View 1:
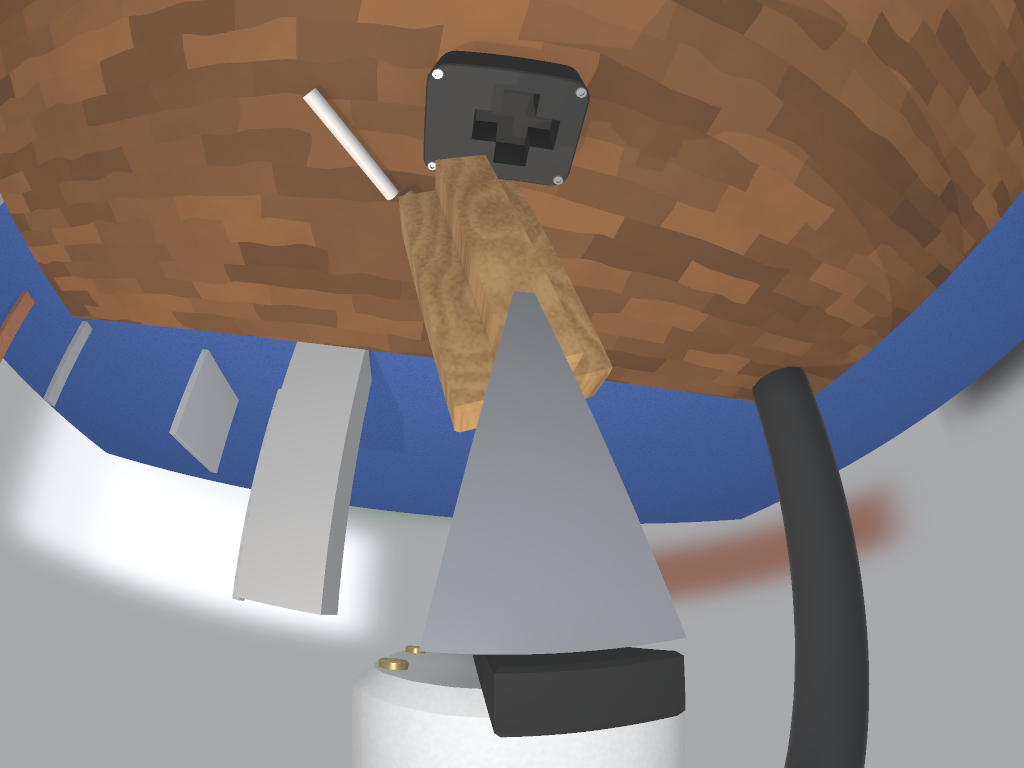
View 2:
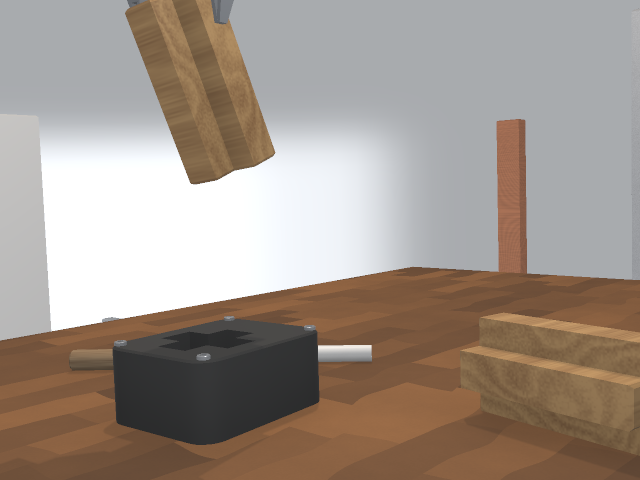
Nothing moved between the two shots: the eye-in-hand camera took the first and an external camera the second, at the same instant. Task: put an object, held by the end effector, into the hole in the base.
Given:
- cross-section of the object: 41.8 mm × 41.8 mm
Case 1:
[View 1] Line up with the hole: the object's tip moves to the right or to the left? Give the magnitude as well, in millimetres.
Right, 21.5 mm
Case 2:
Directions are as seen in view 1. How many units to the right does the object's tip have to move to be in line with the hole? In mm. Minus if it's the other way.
+21.5
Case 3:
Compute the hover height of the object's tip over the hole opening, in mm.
77.4 mm
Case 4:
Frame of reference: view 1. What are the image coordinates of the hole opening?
(515, 129)
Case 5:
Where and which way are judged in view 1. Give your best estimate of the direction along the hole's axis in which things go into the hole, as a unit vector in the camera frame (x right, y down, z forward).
[0.00, -0.84, 0.54]
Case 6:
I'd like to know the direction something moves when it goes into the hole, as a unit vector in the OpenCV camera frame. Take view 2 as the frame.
[0.03, 1.00, 0.07]
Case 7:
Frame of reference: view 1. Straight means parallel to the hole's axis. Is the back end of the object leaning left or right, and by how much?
Right, 19°
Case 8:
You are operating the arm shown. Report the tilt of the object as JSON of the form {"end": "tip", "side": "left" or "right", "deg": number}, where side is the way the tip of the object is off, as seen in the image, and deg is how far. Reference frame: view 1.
{"end": "tip", "side": "left", "deg": 19}
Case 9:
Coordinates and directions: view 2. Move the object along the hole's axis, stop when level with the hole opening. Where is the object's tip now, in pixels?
(239, 331)
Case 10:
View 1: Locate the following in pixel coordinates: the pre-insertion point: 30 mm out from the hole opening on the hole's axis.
(515, 153)
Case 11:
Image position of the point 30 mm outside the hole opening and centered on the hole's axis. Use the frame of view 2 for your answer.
(204, 273)
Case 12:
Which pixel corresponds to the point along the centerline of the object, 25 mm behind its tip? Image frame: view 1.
(475, 250)
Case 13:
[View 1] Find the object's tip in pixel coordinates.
(457, 203)
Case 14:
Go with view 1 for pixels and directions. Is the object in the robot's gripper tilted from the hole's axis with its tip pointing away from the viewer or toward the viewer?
Toward
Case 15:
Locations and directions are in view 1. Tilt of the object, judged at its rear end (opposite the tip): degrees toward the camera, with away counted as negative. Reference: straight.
-7°
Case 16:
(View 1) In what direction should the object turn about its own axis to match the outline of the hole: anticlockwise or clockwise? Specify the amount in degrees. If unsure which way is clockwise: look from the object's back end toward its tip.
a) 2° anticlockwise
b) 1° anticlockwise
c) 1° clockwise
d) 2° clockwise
d
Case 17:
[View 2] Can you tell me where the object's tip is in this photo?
(232, 168)
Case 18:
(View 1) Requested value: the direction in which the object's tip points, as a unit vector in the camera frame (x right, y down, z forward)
[-0.32, -0.87, 0.38]
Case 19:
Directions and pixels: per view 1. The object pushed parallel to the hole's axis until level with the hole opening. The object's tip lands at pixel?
(473, 125)
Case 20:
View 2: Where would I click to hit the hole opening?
(207, 339)
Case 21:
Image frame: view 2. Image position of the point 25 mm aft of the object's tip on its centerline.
(213, 117)
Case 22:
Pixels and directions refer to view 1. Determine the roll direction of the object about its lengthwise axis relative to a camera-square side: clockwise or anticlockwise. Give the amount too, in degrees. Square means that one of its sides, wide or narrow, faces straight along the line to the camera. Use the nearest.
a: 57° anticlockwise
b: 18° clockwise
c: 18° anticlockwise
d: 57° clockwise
b
